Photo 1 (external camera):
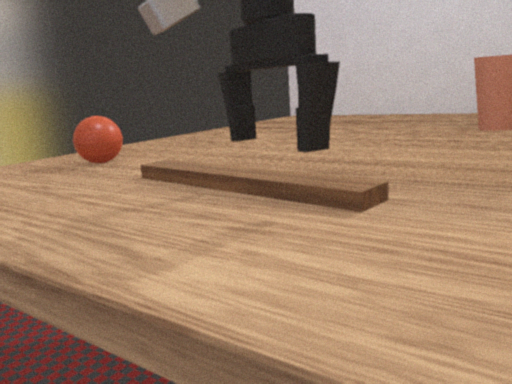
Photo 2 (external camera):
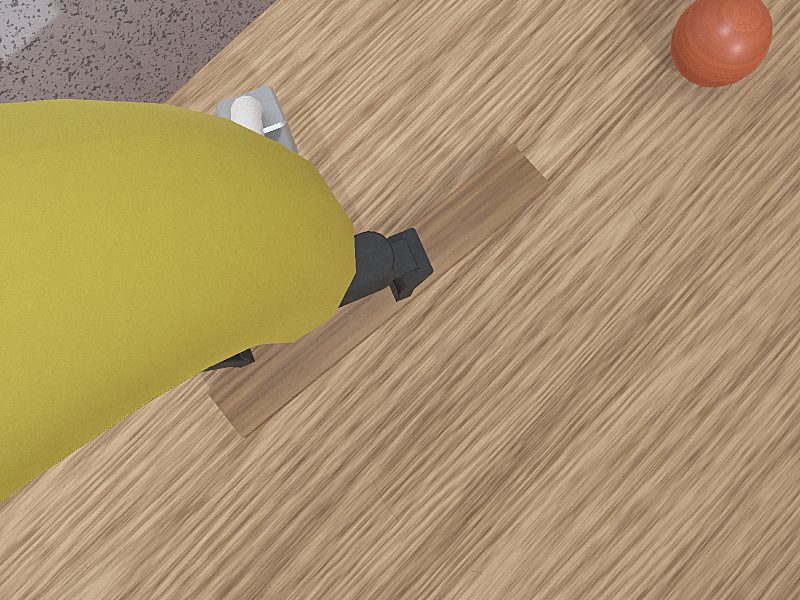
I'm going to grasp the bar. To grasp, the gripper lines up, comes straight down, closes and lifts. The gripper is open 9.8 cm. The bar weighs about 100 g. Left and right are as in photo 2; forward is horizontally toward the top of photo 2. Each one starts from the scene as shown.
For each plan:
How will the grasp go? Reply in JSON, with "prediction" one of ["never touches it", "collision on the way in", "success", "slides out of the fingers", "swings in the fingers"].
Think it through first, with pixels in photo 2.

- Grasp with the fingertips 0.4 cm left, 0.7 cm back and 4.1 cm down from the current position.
Open fingertips: (257, 360) and (385, 306)
Their height above the table: 0.3 cm
Way in: a finger hits the bar at (380, 288).
Answer: {"prediction": "collision on the way in"}

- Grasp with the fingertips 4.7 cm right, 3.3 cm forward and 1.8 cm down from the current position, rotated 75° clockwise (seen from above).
Open fingertips: (350, 217) and (437, 328)
Their height above the table: 2.6 cm
Way in: clear.
Between the pads: nothing. They close 1.0 cm short of it.
Answer: {"prediction": "never touches it"}
